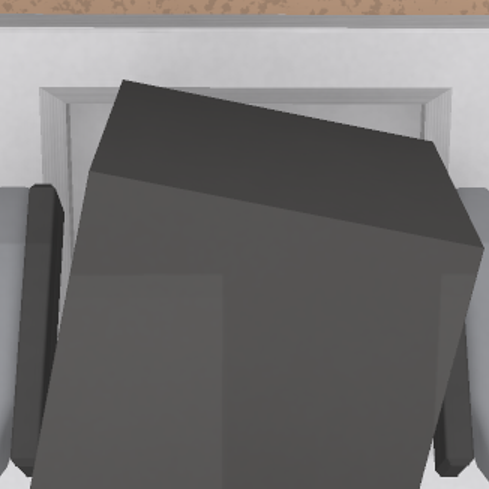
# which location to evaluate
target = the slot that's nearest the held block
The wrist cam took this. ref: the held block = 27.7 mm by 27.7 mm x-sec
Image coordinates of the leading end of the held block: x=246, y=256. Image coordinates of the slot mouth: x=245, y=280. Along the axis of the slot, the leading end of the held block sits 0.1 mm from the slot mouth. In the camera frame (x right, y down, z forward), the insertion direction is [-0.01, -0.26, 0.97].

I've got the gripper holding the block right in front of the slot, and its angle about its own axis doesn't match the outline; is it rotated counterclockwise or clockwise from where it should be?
It's rotated 12° clockwise from where it should be.
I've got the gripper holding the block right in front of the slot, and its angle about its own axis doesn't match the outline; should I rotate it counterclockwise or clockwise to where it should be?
Rotate it 12° counterclockwise.
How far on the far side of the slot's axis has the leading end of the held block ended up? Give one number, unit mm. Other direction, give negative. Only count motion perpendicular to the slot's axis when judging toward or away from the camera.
-2.4
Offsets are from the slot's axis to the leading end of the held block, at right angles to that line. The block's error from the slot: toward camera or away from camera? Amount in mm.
Toward camera, 2.4 mm.
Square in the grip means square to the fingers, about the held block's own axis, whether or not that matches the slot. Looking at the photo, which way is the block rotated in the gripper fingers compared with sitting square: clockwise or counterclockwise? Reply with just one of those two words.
clockwise
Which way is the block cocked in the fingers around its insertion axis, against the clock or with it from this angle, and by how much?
With the clock, 12°
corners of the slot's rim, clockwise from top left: x=62, y=109, x=428, y=109, x=415, y=439, x=73, y=439
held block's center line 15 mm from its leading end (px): x=247, y=325
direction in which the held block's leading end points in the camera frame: [-0.01, -0.26, 0.97]
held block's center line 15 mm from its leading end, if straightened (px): x=247, y=325
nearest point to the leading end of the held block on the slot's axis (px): x=245, y=280
